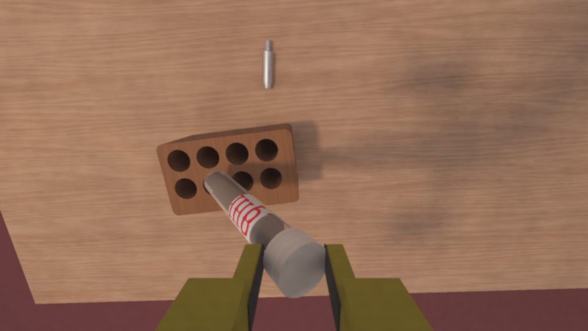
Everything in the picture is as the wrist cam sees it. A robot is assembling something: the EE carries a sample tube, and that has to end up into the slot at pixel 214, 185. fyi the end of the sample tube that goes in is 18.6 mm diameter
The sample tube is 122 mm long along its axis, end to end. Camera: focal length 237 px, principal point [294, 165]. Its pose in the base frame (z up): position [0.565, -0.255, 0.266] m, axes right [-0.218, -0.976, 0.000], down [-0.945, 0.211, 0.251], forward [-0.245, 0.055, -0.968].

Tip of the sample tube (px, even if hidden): [216, 180]
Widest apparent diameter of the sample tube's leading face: 22 px
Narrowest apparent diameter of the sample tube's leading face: 20 px
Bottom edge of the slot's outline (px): [214, 195]
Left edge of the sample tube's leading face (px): [205, 182]
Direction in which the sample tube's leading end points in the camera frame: [-0.54, -0.22, 0.81]
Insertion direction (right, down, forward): [0.00, -0.25, 0.97]
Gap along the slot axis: 21 mm
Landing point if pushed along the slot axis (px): [223, 173]
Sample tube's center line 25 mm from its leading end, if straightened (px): [204, 192]
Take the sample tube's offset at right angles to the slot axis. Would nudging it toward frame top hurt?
Yes
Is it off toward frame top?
Yes
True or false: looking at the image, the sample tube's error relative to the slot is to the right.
True
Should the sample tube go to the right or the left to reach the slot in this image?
The left
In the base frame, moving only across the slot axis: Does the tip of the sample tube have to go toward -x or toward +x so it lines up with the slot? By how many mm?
9 mm -x
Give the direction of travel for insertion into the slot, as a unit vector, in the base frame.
[0.00, 0.00, -1.00]
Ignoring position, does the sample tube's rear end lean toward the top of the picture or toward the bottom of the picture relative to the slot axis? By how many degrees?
1° down
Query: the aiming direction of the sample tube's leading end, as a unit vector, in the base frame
[0.13, 0.52, -0.84]
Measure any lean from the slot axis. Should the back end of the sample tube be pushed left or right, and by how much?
Left, 33°
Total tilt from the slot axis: 33°
